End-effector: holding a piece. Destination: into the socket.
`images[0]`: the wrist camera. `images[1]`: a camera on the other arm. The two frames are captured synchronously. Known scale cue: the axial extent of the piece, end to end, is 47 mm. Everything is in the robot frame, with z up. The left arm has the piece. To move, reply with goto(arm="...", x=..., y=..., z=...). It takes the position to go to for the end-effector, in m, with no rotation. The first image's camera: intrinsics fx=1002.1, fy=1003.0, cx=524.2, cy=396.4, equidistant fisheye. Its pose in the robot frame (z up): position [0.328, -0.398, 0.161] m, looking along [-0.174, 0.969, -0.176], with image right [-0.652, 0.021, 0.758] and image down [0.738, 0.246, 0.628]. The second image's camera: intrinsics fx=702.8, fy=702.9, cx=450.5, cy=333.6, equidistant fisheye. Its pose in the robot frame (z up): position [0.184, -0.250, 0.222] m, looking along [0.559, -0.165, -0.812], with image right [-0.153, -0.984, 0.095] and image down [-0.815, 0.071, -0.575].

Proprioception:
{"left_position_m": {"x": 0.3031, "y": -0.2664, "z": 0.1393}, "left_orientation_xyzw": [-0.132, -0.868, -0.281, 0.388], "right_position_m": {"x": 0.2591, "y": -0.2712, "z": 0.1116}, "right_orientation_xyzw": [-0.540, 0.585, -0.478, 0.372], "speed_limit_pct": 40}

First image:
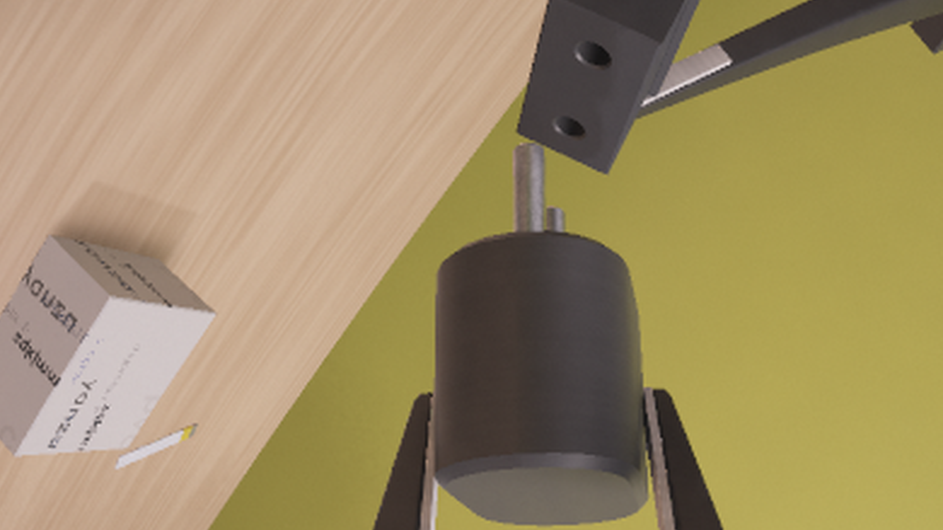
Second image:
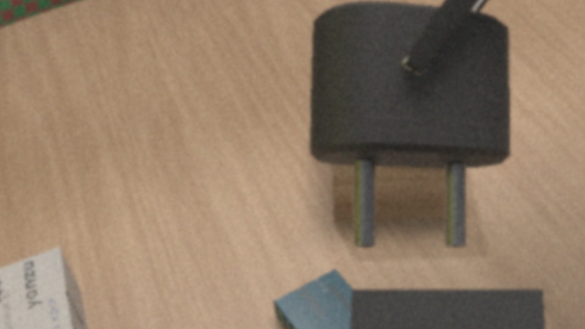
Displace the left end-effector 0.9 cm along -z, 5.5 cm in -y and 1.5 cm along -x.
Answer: goto(arm="left", x=0.2881, y=-0.3214, z=0.1303)
